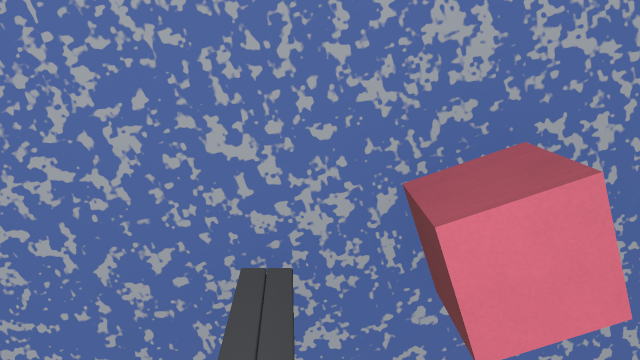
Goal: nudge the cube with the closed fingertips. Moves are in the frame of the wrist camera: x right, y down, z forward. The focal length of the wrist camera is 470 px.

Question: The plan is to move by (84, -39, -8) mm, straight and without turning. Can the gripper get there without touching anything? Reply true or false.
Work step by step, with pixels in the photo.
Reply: Path of the gripper's tip: (268, 297) to (632, 135)
Height above the table: 5 mm to 5 mm
After 30 mm, a finger hits the cube at (455, 289).
Answer: false
